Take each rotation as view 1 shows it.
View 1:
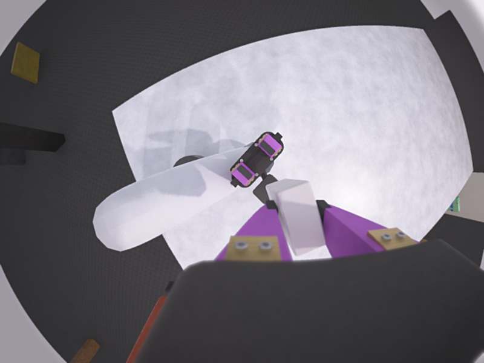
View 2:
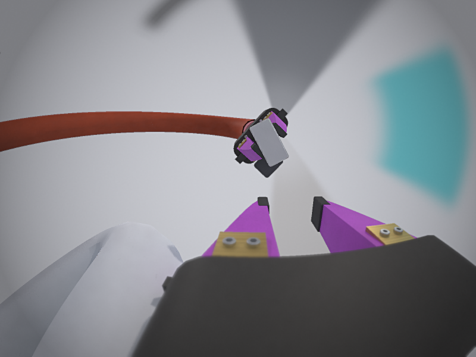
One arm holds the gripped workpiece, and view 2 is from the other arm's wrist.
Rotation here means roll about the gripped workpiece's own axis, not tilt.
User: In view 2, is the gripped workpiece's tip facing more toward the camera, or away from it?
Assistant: Toward
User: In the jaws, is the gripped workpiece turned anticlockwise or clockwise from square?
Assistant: Anticlockwise
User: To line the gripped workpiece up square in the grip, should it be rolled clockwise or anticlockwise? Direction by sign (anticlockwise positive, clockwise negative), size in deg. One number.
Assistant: -19
